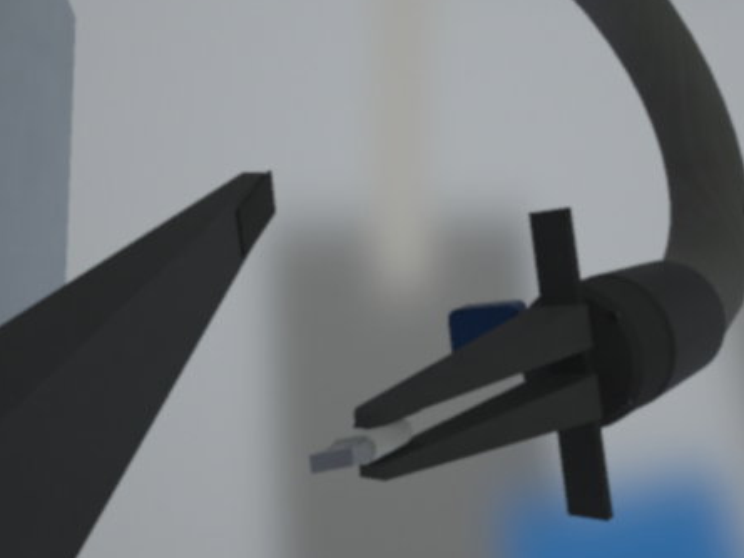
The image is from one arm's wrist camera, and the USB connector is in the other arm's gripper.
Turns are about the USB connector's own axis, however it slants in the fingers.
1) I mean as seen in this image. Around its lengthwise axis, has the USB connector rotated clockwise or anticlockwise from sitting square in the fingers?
anticlockwise
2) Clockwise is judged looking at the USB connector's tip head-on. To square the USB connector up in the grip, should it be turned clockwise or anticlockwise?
clockwise
